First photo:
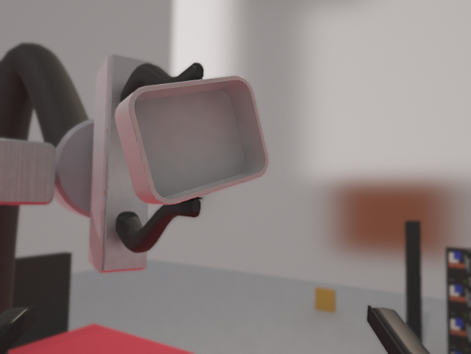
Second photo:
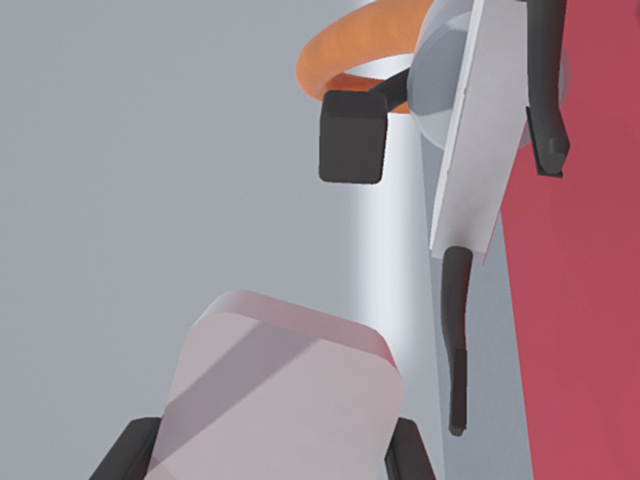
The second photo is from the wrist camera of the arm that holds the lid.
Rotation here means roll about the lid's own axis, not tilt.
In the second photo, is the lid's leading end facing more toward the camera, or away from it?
Away
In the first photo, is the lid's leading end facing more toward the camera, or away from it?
Toward
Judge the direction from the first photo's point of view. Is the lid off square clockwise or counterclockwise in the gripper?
Counterclockwise
